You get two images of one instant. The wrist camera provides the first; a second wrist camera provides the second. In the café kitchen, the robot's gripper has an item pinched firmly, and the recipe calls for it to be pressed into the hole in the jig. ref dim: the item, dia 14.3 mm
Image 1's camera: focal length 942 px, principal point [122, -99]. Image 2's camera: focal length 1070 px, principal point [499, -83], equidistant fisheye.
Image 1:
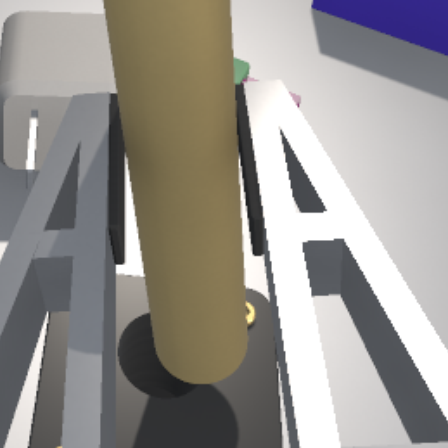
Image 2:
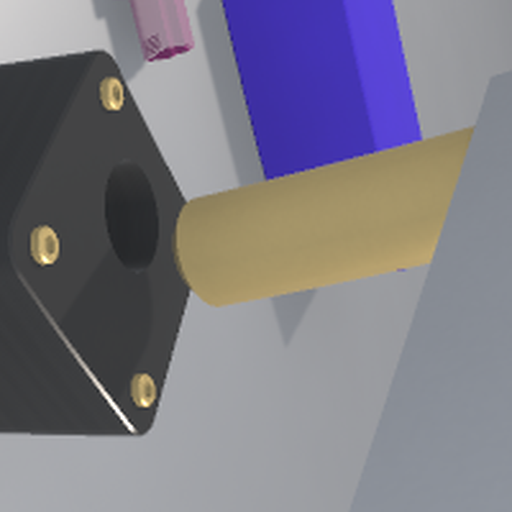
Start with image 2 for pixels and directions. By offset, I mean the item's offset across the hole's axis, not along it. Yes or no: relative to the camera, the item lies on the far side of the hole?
Yes

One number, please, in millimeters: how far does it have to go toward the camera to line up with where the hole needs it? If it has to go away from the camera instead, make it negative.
+1.8 mm

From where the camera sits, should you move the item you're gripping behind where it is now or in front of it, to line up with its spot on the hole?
In front

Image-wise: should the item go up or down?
Up

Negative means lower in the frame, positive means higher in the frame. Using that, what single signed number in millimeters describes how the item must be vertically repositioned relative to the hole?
+5.7 mm

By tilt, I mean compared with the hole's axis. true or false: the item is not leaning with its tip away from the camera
false

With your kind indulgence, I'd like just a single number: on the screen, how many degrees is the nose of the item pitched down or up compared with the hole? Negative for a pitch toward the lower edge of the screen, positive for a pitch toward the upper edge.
-6°

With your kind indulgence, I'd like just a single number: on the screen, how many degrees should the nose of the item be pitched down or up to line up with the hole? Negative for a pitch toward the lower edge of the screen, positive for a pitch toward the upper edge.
+6°

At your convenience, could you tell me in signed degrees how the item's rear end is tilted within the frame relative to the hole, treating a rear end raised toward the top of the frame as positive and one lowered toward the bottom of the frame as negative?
+6°
